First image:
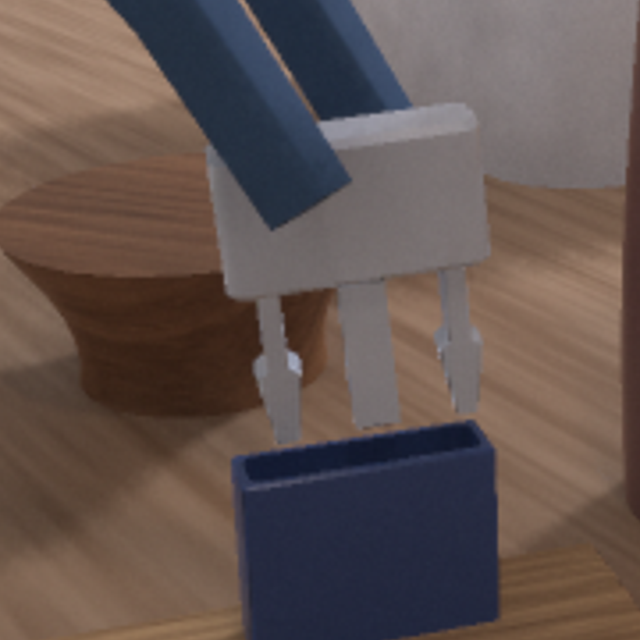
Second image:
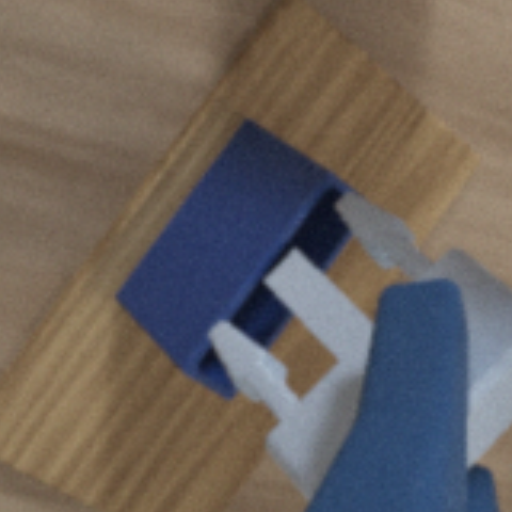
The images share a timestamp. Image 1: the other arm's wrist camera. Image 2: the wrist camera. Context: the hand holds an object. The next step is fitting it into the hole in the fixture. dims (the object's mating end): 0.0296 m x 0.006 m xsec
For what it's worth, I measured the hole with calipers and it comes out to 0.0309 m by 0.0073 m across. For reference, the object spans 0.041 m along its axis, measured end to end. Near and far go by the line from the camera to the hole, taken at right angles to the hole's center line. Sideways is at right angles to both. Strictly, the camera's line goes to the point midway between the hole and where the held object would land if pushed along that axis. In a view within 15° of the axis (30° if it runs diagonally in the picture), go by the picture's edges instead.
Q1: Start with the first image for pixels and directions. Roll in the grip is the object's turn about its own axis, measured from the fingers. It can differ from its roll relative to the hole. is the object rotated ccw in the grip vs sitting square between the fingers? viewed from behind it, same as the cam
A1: yes
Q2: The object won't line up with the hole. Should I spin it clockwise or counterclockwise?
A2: Spin it 6.7° counterclockwise.
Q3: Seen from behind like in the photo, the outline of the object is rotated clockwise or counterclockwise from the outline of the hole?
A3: clockwise
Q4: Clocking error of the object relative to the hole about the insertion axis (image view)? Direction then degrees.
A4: CW 6.7 deg
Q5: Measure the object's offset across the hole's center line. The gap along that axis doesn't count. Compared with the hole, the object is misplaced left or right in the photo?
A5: Right
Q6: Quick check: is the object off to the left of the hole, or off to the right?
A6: It's off to the right.
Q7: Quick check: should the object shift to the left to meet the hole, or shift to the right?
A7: It should shift to the left.
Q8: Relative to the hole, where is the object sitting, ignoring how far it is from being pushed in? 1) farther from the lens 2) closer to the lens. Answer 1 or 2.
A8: 1
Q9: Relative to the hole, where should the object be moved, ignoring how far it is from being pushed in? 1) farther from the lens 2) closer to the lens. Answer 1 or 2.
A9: 2
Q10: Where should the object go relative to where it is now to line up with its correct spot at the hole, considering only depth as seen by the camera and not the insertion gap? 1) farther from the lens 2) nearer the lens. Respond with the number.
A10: 2
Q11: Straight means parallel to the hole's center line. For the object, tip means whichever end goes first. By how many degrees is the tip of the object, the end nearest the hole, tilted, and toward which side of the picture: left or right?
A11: 3.6° to the right
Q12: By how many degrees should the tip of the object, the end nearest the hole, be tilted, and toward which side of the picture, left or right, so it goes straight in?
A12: 3.6° to the left
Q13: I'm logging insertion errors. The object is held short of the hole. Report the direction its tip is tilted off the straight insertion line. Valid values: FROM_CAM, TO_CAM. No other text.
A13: FROM_CAM
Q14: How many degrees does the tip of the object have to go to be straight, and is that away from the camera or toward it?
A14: 5.0°, toward the camera
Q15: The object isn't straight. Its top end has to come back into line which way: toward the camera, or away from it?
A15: away
